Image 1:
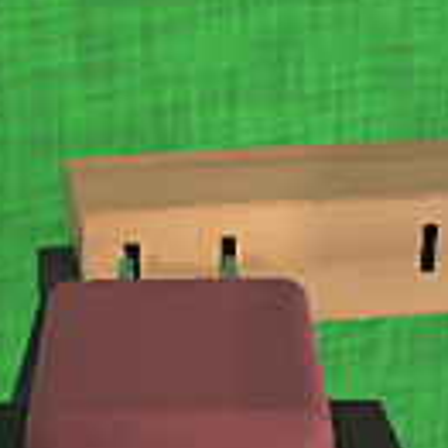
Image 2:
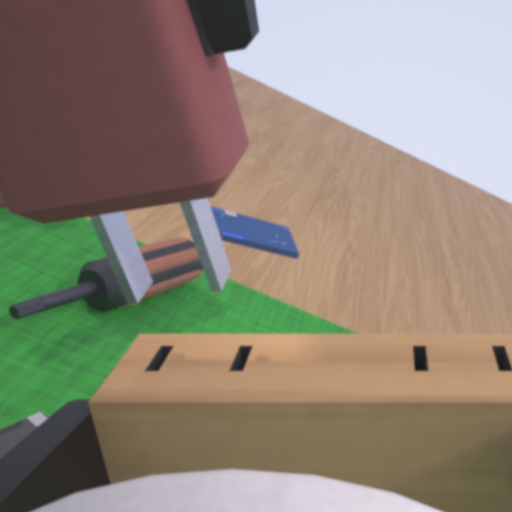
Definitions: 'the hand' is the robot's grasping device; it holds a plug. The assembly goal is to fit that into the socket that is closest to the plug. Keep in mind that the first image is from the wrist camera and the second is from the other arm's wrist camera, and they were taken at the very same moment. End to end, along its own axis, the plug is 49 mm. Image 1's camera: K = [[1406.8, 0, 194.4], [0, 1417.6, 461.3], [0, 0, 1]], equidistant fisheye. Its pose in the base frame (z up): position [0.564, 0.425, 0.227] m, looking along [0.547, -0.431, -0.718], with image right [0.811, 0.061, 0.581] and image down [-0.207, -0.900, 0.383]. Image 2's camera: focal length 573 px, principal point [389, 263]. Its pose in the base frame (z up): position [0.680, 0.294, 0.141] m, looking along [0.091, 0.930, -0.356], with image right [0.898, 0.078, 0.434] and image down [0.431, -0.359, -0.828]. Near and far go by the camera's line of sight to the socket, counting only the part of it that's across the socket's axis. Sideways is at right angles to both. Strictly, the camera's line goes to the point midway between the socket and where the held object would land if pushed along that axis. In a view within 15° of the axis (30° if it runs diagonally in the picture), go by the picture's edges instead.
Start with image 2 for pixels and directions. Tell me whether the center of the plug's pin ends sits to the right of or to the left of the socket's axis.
Left
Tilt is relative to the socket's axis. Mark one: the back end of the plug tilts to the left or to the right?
left
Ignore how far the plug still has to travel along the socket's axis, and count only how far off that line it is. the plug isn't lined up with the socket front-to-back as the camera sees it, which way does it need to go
forward, toward the camera
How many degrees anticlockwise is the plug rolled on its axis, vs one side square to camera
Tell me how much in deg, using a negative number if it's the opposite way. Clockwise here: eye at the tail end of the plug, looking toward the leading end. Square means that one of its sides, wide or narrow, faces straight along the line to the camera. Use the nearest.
-26.3
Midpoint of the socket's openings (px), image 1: [180, 264]
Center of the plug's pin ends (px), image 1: [178, 279]
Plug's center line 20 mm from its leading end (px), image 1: [178, 359]
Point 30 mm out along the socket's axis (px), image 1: [223, 364]
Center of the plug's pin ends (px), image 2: [181, 288]
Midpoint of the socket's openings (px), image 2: [200, 358]
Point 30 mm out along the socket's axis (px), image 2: [169, 170]
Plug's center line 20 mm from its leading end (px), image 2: [133, 163]
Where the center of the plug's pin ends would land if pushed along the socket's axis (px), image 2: [192, 349]
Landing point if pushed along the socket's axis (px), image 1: [164, 247]
